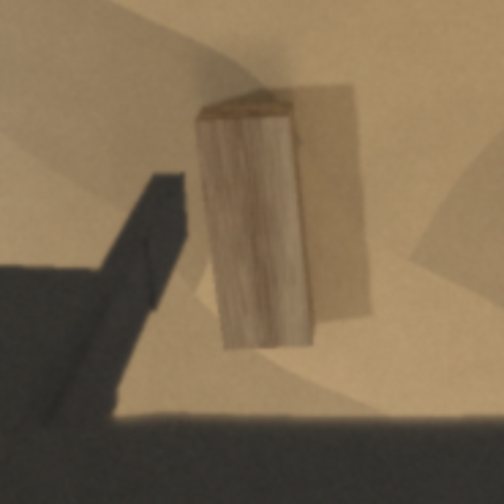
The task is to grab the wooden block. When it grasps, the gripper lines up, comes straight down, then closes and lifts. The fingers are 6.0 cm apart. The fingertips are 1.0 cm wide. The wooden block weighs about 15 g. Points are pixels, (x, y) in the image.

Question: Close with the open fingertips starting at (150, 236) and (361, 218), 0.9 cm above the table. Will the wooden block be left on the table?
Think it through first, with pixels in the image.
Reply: Way in: clear.
The fingers overlap it by 0.4 cm from their tips.
Width at the pads: 2.5 cm
Once gripped, the pads press on it head-on.
Weight: about 15 g
Center of mass: (257, 228), 0.1 cm horizontally from the middle of where it's gripped
The pads can hold that.
Answer: No
